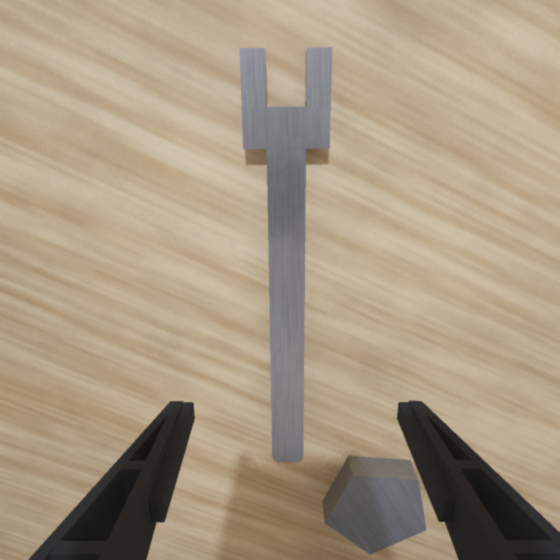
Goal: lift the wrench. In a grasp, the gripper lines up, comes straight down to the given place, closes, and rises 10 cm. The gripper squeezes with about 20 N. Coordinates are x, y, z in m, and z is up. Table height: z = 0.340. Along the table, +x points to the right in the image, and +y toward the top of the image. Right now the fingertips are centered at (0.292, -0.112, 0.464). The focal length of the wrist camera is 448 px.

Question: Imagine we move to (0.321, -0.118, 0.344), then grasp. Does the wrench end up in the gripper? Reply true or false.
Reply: false

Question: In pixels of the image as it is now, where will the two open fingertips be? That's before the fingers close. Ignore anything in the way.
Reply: (298, 272) and (392, 272)

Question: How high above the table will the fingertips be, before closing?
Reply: 0.004 m

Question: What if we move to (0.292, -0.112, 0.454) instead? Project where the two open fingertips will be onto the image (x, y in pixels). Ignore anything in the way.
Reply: (201, 386) and (387, 386)

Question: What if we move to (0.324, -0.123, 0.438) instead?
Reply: (323, 388) and (481, 388)

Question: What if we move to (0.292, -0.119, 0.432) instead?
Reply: (215, 368) and (368, 367)

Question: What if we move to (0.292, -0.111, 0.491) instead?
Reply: (166, 500) and (436, 500)

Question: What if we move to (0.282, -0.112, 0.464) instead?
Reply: (149, 409) and (351, 409)

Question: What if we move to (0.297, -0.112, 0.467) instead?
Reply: (212, 417) and (420, 416)

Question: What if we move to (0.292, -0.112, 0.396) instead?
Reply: (227, 300) and (351, 300)
